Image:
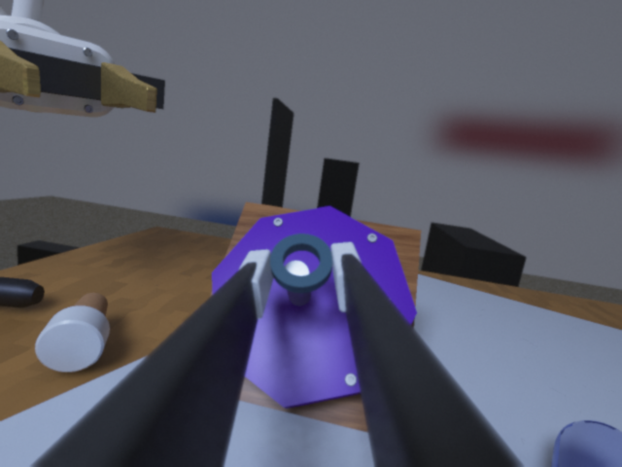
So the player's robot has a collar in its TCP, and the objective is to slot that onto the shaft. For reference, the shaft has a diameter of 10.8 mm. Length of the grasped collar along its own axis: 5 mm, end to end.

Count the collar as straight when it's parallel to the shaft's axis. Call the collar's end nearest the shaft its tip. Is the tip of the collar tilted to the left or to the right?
The tip is tilted to the left.

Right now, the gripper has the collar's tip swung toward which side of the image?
Left

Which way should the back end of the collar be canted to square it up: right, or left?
It should be canted left.

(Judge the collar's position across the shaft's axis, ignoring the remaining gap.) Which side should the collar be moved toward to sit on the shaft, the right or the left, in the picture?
left

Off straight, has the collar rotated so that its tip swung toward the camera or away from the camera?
Toward the camera

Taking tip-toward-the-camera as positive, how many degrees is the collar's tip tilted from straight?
6.9 degrees

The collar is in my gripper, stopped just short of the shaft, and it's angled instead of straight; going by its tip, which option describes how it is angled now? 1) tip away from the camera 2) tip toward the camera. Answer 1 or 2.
2
